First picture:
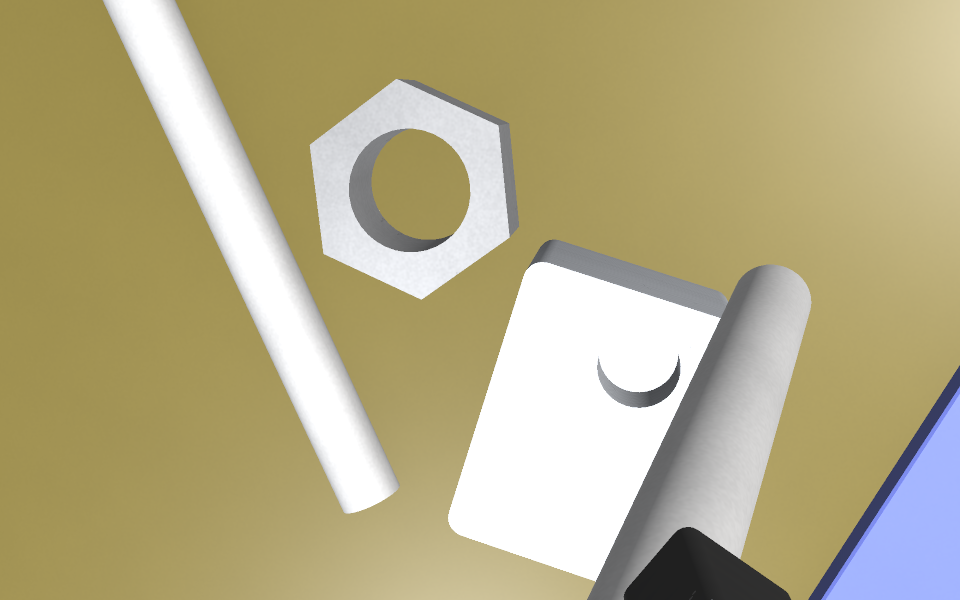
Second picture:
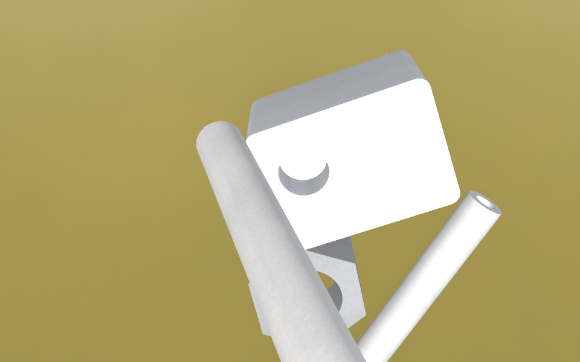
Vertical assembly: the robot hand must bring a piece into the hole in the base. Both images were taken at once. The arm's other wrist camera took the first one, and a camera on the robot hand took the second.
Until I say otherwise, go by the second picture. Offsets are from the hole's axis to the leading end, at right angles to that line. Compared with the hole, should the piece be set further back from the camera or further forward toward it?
Further back
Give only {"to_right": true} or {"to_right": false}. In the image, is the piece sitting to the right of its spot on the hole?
{"to_right": false}
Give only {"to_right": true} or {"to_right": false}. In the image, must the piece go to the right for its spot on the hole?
{"to_right": true}
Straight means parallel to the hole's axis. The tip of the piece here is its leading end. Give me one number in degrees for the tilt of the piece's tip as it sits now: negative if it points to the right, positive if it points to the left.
+17°
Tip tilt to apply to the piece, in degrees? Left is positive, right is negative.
-17°
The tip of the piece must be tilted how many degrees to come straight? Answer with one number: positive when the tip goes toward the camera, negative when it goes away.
-3°
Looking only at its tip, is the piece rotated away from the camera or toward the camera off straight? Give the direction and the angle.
Toward the camera, 3°
